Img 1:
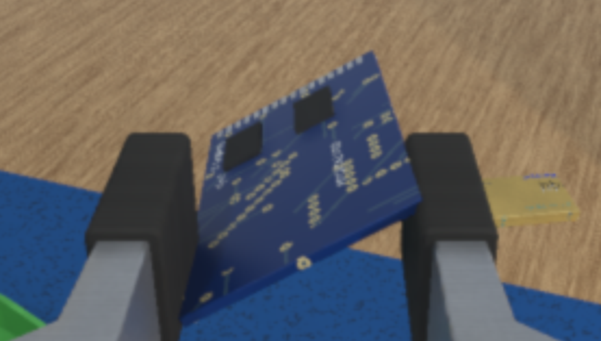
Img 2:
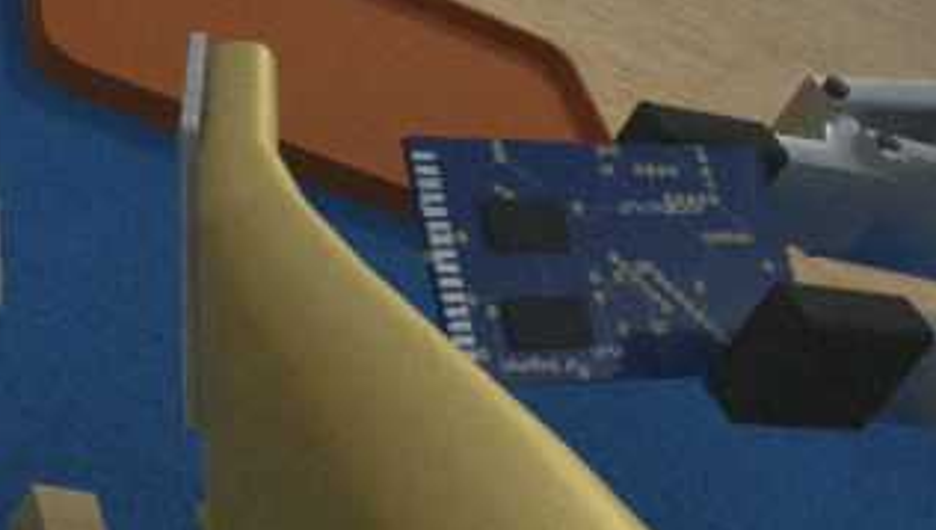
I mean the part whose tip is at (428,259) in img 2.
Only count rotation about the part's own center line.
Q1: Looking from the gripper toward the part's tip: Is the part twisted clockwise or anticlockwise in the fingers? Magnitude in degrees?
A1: 28° anticlockwise
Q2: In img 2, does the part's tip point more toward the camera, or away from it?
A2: toward
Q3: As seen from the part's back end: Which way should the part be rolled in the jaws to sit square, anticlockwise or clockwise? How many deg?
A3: 28° clockwise
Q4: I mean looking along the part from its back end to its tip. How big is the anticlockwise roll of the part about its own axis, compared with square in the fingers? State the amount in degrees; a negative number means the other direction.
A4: +28
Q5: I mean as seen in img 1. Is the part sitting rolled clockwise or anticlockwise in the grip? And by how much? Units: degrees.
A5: 28° anticlockwise
